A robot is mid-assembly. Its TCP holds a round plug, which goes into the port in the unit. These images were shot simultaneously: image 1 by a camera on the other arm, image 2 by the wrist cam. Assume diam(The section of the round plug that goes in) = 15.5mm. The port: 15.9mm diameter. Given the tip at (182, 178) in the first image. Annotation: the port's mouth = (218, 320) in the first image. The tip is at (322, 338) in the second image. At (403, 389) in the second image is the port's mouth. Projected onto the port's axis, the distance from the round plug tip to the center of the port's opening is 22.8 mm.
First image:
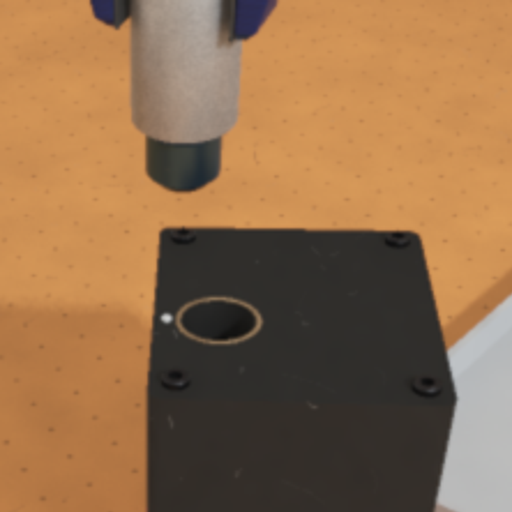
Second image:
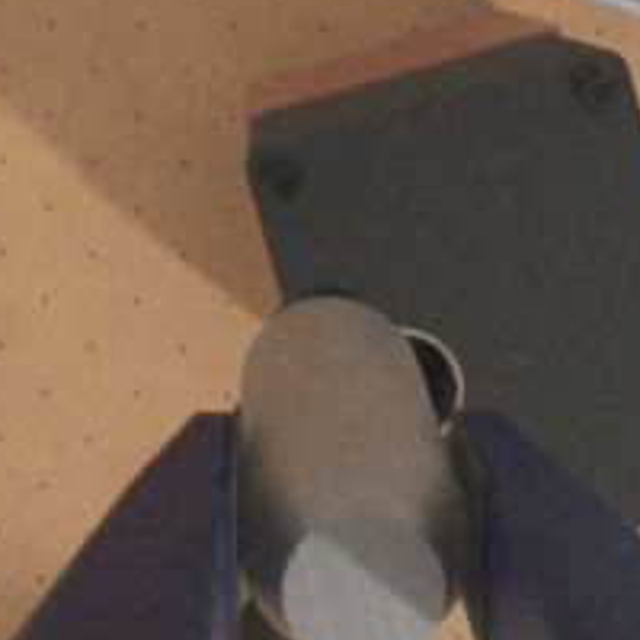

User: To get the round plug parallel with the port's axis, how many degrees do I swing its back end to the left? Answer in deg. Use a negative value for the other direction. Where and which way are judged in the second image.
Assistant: 0
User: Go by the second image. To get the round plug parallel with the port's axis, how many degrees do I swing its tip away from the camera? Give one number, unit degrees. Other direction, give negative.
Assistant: 5
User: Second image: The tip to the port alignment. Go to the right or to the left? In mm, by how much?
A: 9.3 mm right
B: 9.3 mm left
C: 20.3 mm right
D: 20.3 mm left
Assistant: A
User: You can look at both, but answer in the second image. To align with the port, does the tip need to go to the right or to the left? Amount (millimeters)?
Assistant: Right, 9.3 mm
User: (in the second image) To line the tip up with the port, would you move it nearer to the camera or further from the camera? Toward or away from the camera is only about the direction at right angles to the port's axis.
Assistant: Further
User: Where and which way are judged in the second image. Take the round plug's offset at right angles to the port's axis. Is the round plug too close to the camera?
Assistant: Yes.
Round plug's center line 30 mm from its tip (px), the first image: (186, 37)
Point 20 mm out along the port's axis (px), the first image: (222, 233)
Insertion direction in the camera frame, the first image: [0.03, 0.75, 0.66]
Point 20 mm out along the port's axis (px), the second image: (420, 445)
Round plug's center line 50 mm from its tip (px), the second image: (360, 569)
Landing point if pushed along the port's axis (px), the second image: (315, 288)
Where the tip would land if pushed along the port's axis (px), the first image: (180, 275)
